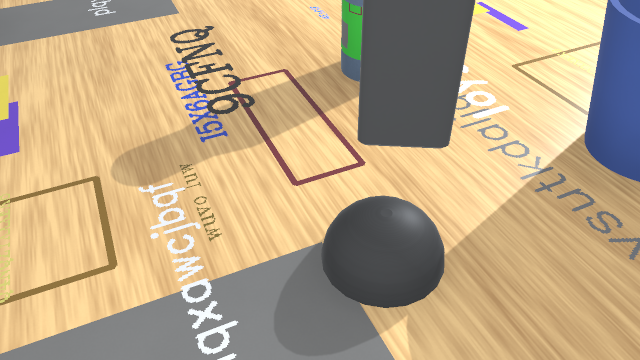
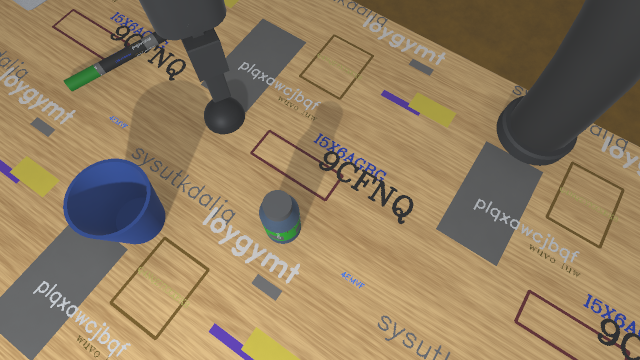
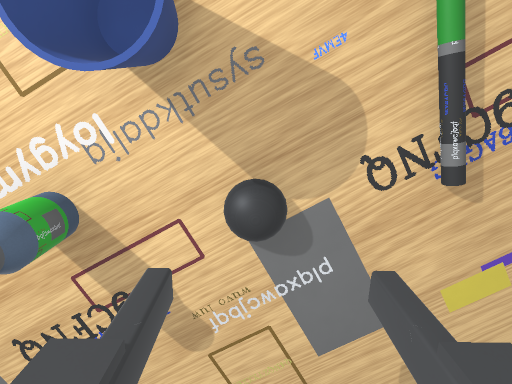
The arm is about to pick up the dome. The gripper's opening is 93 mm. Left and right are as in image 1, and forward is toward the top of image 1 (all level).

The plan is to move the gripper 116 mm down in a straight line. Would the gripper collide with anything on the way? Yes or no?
Yes
